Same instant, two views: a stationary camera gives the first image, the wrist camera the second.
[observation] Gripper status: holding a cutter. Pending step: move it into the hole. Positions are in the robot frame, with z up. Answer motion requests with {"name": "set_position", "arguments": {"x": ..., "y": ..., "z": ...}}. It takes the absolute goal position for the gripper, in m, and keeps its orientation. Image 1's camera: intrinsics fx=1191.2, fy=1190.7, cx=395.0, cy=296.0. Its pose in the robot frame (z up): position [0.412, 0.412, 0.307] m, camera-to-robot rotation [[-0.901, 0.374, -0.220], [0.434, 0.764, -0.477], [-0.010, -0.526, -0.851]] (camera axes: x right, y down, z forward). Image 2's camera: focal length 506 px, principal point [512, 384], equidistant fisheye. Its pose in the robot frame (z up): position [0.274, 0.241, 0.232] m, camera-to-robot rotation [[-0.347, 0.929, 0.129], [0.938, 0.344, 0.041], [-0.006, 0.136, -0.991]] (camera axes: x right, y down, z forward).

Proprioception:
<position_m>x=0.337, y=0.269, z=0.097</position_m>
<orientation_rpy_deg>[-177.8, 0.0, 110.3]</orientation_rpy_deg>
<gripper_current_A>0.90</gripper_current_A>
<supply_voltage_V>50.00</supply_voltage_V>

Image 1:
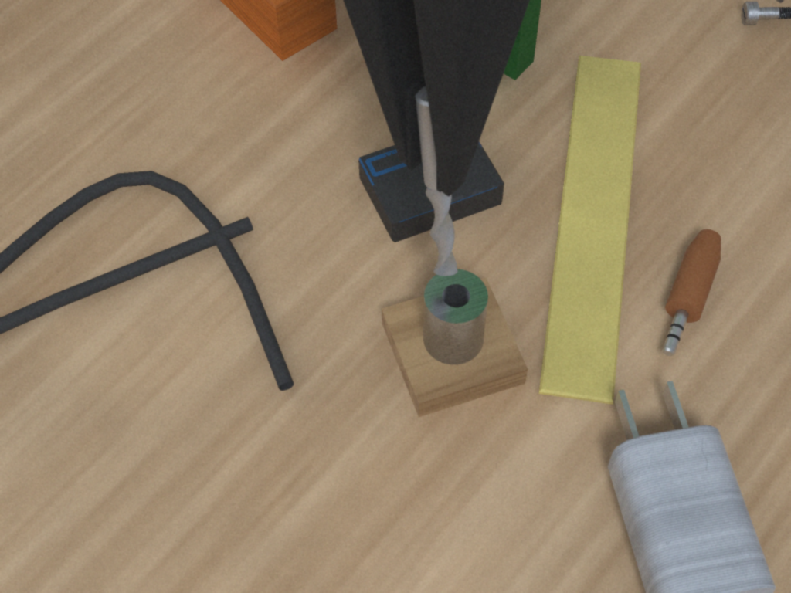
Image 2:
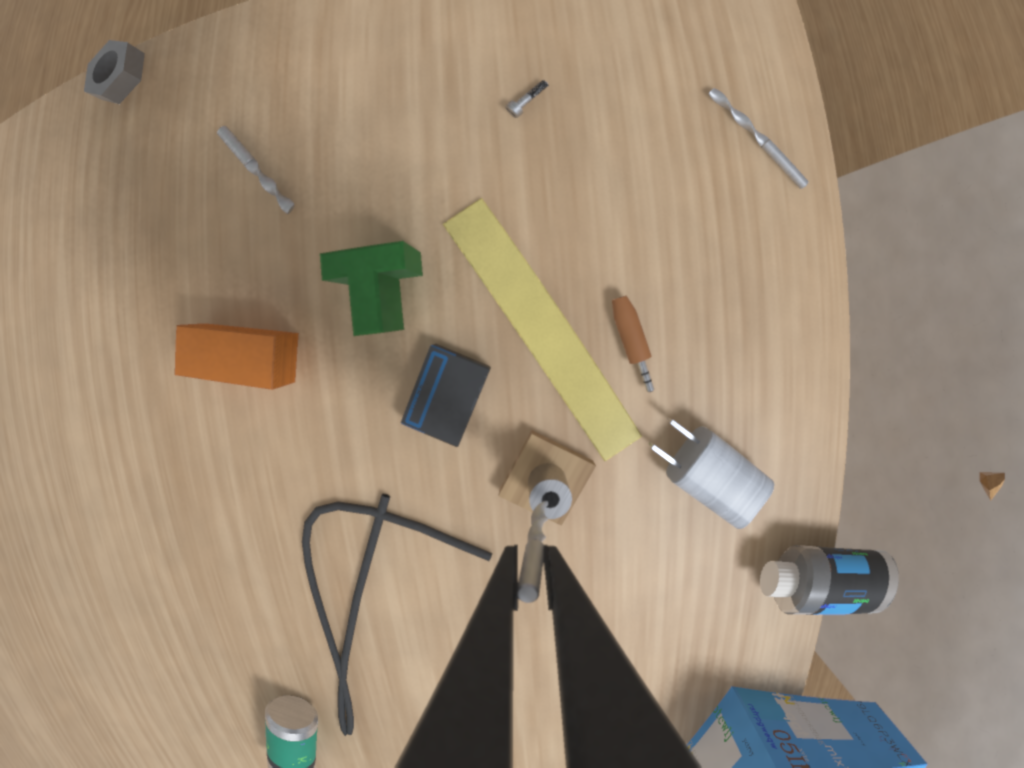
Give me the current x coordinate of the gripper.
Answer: 0.337

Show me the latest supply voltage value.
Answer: 50.00 V
